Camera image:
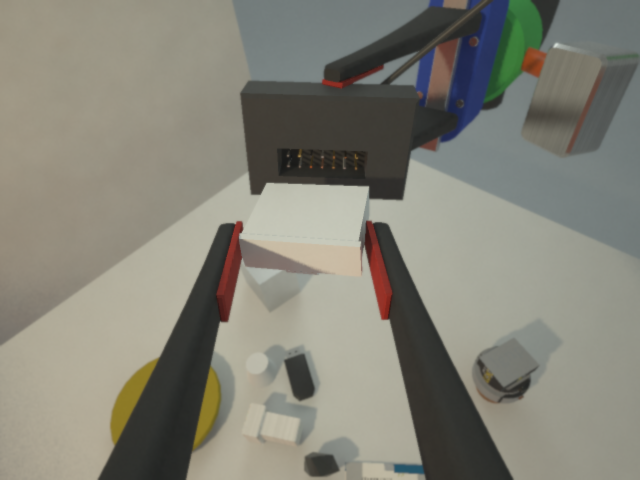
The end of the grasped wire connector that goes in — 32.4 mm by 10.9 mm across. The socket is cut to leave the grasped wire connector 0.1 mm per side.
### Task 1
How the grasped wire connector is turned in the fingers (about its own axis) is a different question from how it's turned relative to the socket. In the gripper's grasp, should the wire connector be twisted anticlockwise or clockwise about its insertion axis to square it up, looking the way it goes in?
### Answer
Clockwise
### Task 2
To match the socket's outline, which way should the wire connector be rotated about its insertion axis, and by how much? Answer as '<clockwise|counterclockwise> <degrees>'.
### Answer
clockwise 6
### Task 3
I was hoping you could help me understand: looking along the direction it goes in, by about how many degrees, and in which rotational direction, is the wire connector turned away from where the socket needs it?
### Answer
6° counterclockwise
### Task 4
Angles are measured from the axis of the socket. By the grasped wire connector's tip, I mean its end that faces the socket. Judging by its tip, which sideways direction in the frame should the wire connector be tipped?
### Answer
Left
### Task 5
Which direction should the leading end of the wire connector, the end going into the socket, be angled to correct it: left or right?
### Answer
left
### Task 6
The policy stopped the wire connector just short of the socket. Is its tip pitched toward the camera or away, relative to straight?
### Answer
Its tip is pitched toward the camera.
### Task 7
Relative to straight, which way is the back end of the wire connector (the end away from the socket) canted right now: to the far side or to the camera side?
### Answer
Far side
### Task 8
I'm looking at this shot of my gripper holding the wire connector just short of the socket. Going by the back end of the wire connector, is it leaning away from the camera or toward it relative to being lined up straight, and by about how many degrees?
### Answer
Away from the camera, 8°
